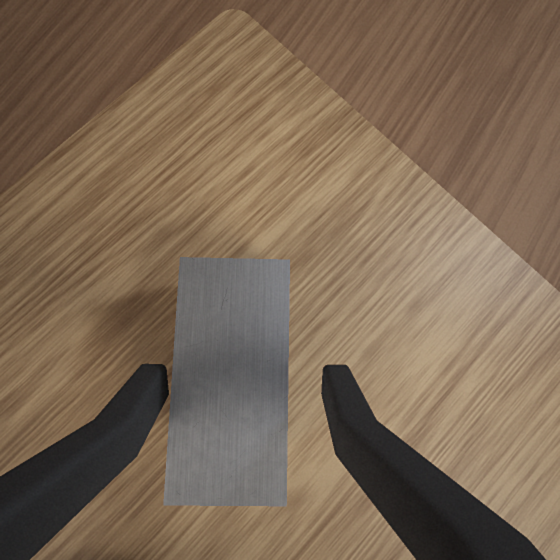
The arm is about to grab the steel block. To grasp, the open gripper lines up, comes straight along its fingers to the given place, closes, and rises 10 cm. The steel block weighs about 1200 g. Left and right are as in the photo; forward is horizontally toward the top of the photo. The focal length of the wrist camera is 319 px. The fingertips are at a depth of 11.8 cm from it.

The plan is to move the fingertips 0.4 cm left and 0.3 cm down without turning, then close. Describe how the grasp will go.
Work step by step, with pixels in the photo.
Open fingertips: (158, 381) and (309, 381)
Their height above the table: 3.4 cm
Way in: clear.
The fingers overlap it by 2.0 cm from their tips.
Width at the pads: 3.9 cm
Once gripped, the pads press on it head-on.
Weight: about 1200 g
Center of mass: (238, 366)
The pads can hold that.
Answer: It's held firmly, and lifts cleanly.

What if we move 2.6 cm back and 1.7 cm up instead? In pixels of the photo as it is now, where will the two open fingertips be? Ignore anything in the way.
(145, 478) and (331, 477)

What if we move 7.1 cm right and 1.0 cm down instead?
(352, 376) and (491, 376)

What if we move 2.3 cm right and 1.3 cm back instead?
(229, 418) and (384, 418)

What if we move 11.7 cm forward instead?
(182, 94) and (316, 97)

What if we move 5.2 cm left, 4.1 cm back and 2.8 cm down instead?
(63, 469) and (196, 469)

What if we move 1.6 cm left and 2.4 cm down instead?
(149, 372) and (277, 372)
